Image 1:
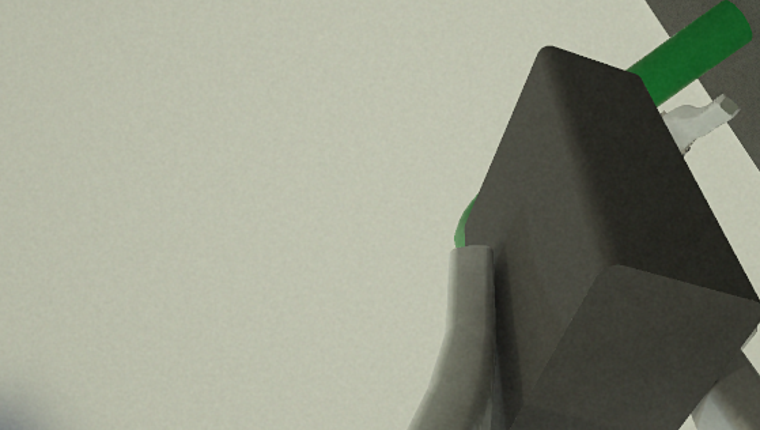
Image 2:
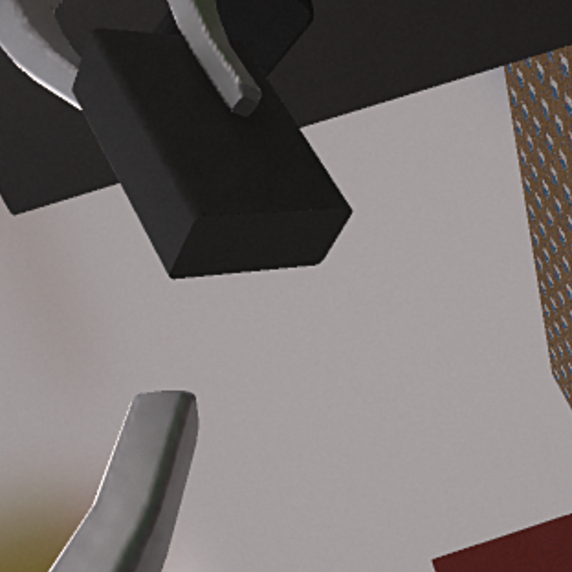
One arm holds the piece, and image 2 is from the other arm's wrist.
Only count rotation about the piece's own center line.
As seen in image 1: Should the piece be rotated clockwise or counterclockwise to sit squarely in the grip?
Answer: Counterclockwise
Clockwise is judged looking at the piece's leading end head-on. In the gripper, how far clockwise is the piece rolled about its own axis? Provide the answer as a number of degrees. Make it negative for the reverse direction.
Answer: -19
